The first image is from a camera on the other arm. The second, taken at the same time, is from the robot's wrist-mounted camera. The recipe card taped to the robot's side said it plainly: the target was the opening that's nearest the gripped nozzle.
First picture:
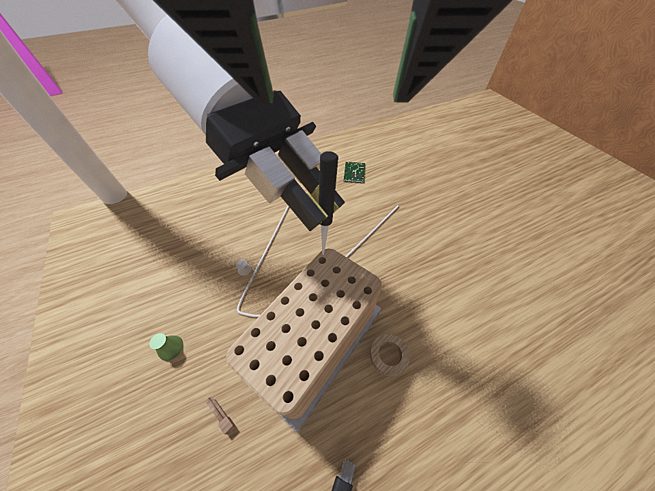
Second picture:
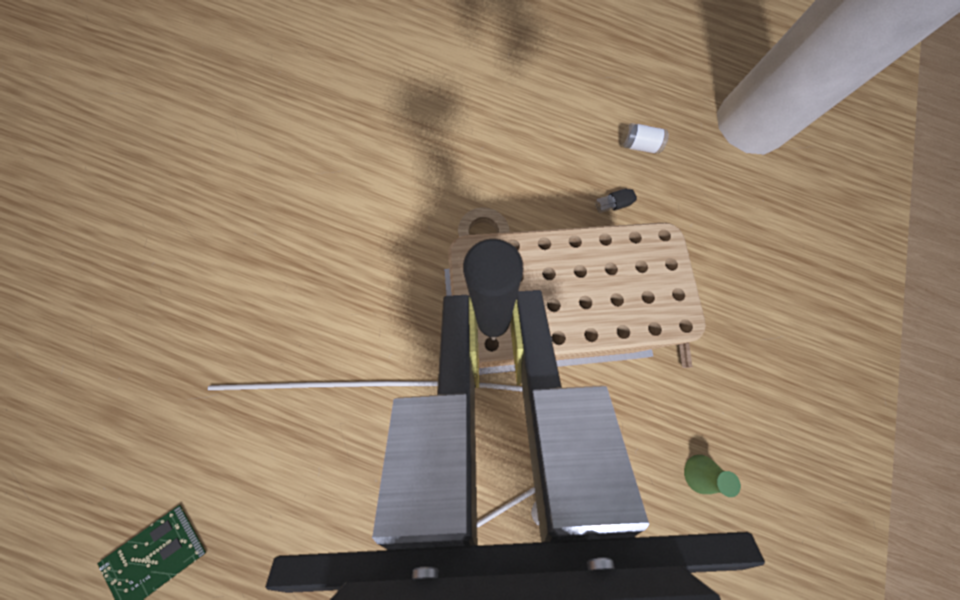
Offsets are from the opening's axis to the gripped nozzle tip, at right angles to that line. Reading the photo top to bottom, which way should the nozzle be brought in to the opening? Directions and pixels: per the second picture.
Toward the bottom
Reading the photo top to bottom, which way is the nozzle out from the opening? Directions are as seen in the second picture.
Toward the top
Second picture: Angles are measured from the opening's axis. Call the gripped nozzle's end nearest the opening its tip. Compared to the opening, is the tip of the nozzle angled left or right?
Right.
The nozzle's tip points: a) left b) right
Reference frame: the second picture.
b
